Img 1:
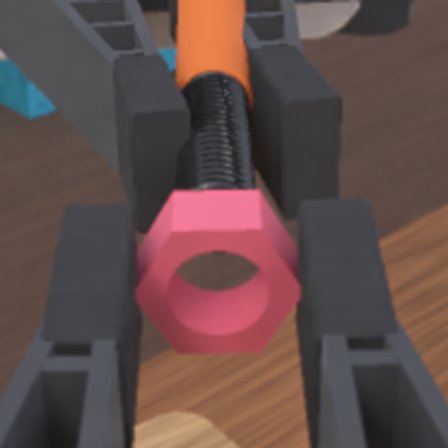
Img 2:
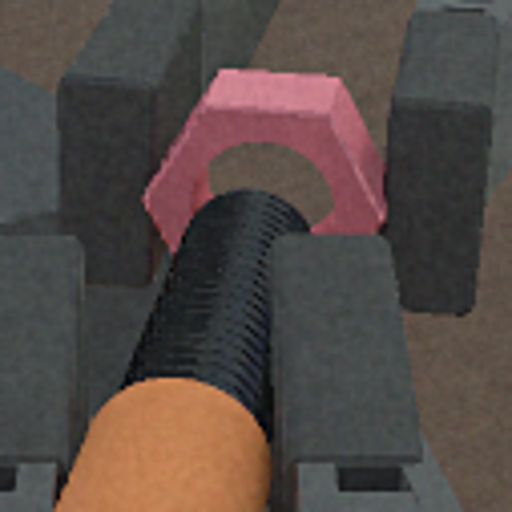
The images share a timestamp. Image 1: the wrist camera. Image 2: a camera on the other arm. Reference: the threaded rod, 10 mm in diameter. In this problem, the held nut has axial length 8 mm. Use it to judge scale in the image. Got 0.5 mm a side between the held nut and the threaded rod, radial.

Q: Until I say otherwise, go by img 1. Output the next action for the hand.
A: It's lined up and straight, so push it straight on.
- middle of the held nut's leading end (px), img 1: (217, 251)
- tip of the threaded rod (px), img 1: (216, 219)
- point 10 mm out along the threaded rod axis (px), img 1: (217, 266)
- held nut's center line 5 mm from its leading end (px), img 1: (217, 275)
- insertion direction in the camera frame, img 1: [-0.01, -0.58, 0.82]
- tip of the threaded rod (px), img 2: (249, 249)
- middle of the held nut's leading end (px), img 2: (262, 211)
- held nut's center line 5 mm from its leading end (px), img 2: (270, 187)
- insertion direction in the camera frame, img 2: [-0.18, 0.46, -0.87]
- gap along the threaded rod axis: 7.1 mm
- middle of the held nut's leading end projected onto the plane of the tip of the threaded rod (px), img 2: (249, 247)
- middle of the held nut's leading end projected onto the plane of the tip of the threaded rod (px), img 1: (216, 218)
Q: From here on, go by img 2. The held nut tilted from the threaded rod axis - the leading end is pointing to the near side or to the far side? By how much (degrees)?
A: 0°
